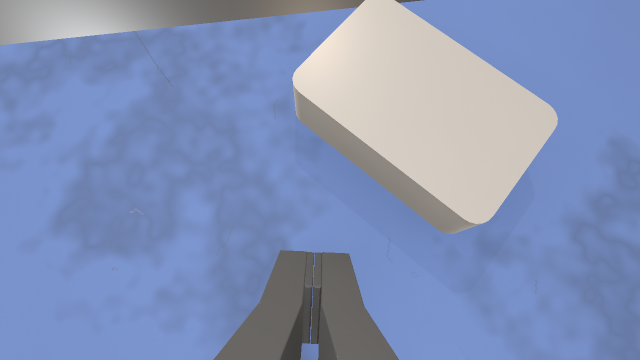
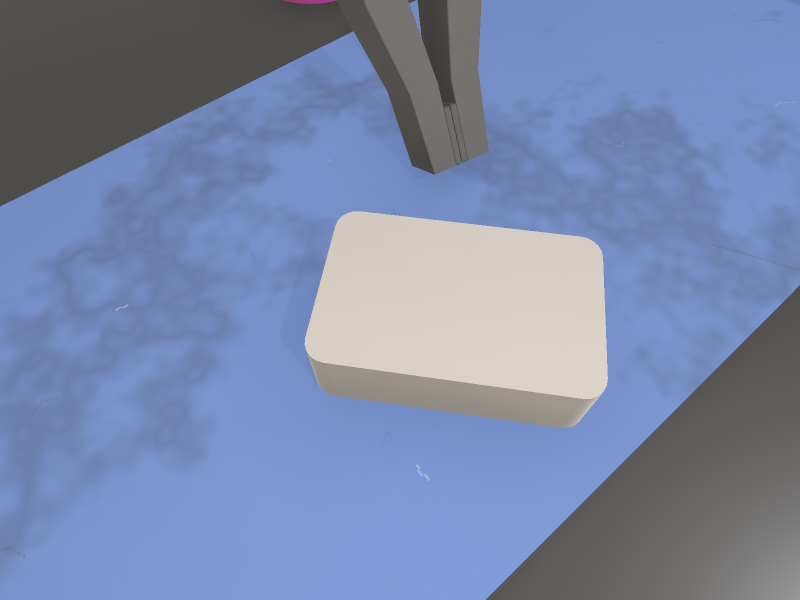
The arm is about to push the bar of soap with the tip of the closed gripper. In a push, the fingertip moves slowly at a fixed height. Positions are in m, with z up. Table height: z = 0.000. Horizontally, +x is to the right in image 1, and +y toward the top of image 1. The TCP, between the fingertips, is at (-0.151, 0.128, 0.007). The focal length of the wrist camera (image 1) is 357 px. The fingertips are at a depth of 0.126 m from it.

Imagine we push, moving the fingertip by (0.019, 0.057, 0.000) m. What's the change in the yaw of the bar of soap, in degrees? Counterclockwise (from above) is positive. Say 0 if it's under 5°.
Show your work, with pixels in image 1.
The push goes from (313, 277) to (361, 128).
In image 1, it goes mostly up.
The center of mass is at (414, 113). Projected to the push's height, it's at (410, 119).
The push's line passes left of the center of mass.
Pushing up, left of the center of mass, turns it clockwise.
Answer: -18
